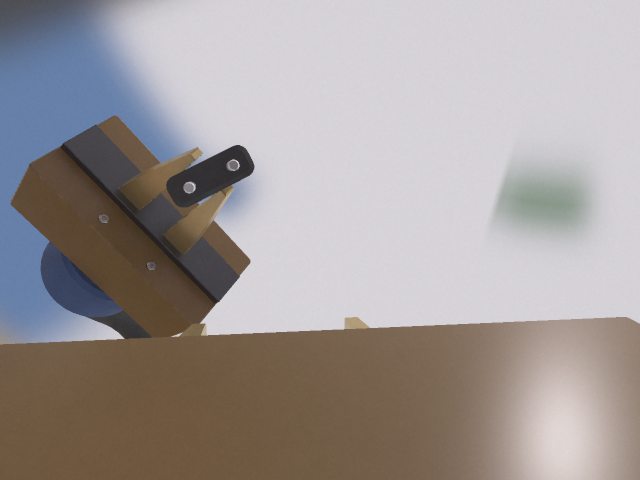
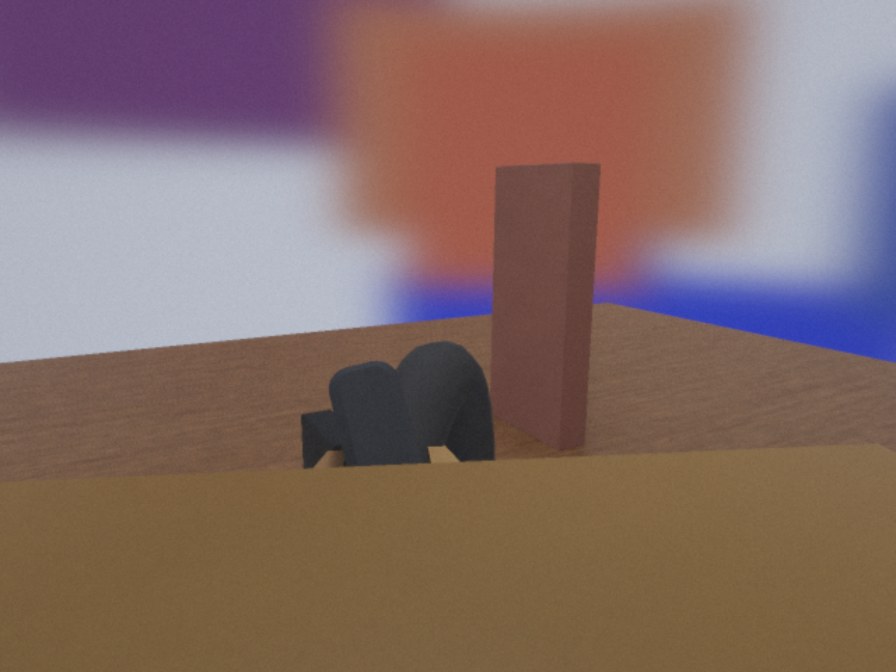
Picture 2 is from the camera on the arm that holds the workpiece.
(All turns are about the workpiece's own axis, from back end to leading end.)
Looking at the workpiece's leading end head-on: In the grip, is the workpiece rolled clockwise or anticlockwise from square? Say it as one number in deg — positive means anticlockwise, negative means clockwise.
-13
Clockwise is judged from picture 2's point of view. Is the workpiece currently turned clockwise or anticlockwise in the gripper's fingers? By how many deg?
Anticlockwise, 13°
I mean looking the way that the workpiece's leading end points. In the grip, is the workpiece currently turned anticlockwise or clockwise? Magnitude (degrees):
Anticlockwise, 13°
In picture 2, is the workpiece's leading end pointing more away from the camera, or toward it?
Away
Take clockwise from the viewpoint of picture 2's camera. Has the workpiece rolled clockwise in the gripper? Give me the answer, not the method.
No
